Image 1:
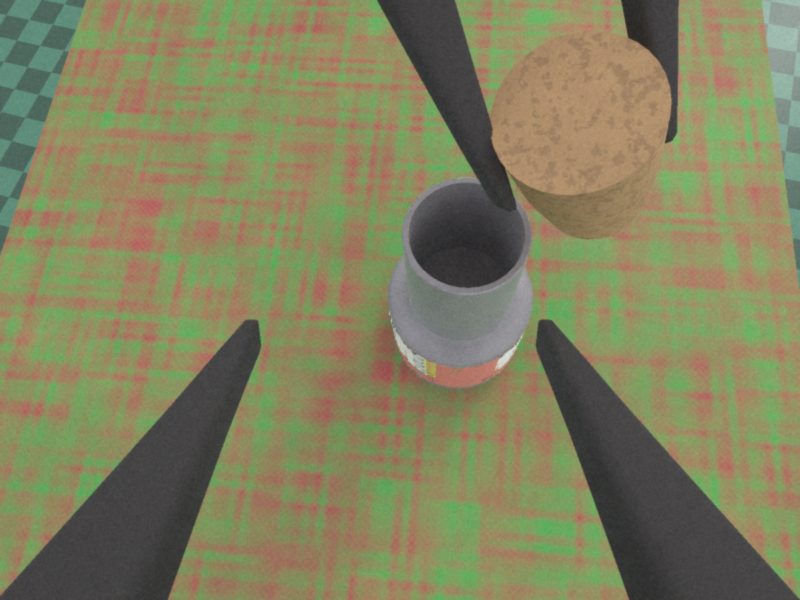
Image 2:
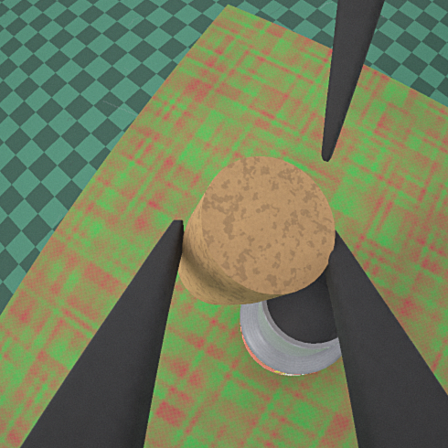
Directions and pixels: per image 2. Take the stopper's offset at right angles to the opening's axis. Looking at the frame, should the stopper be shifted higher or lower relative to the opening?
Lower
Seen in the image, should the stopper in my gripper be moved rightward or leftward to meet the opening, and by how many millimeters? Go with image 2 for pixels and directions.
Rightward, 29.5 mm
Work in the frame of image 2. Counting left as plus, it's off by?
29.5 mm
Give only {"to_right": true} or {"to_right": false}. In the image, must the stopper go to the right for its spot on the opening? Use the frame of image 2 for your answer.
{"to_right": true}
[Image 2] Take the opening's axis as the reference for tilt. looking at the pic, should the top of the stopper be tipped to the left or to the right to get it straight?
left
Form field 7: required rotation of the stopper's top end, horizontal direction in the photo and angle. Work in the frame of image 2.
Left, 19.8°
